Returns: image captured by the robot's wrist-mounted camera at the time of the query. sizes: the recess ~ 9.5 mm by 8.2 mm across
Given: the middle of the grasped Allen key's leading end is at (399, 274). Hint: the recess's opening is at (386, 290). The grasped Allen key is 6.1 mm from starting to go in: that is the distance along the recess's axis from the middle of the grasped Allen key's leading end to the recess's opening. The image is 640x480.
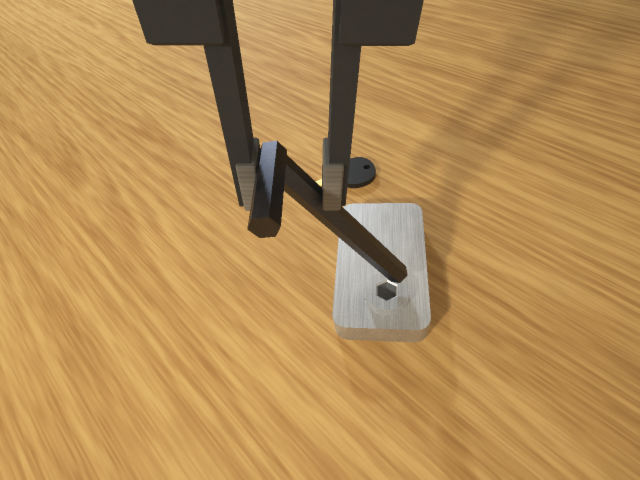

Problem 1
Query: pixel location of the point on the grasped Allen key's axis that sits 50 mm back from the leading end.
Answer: (327, 210)
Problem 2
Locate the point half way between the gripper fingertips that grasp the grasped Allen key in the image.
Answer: (293, 196)
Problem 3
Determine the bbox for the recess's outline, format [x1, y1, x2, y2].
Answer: [377, 281, 396, 299]
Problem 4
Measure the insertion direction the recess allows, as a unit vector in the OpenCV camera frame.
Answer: [0.13, 0.60, 0.79]
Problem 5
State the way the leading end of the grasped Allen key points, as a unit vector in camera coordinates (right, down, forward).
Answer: [0.62, 0.50, 0.60]
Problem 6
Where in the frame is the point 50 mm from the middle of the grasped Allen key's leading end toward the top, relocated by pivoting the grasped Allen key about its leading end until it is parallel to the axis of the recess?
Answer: (404, 193)
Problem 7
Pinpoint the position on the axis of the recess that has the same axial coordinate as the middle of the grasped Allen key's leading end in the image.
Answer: (387, 283)
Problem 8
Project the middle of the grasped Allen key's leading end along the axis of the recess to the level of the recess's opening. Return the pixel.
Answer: (398, 282)
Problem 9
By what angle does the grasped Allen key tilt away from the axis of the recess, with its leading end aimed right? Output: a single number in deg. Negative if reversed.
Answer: 31
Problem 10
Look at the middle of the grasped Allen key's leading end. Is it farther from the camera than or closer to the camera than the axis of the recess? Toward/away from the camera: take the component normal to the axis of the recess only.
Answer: Farther
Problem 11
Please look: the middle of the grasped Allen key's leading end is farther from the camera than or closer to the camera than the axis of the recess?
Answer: Farther
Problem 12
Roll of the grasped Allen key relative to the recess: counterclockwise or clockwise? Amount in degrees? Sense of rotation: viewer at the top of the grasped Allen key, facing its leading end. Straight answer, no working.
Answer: Counterclockwise, 6°
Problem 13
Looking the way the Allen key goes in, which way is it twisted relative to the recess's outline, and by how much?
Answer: Counterclockwise, 6°
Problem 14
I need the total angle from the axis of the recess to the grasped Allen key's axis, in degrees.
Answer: 31°
